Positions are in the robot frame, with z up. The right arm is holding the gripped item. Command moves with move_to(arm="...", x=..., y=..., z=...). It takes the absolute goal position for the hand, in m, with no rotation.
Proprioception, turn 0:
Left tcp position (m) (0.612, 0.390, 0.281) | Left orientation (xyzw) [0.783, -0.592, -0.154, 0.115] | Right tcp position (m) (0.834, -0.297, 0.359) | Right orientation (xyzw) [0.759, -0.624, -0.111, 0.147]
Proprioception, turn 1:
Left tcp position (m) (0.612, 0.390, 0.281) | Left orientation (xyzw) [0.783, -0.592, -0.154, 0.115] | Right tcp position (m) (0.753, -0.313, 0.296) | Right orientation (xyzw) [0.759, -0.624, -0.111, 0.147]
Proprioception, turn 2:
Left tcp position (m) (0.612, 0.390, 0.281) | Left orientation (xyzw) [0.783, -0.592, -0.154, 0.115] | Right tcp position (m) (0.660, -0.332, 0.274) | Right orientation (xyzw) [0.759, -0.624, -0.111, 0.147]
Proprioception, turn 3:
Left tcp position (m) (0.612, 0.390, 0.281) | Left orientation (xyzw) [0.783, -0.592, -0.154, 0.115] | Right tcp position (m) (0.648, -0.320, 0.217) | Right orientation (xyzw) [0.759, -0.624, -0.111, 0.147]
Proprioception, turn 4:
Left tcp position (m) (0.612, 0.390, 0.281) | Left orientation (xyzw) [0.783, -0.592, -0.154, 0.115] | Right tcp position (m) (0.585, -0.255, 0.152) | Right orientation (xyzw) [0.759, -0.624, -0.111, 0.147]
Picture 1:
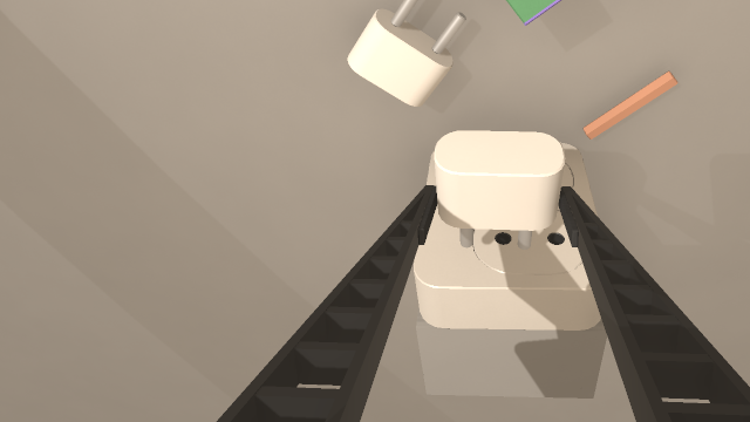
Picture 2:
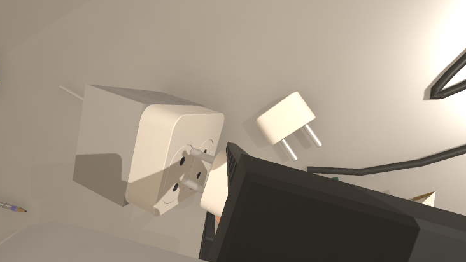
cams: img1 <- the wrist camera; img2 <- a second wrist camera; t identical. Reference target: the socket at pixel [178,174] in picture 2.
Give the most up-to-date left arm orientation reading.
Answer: [0.783, -0.592, -0.154, 0.115]
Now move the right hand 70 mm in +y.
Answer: move_to(arm="right", x=0.585, y=-0.185, z=0.152)
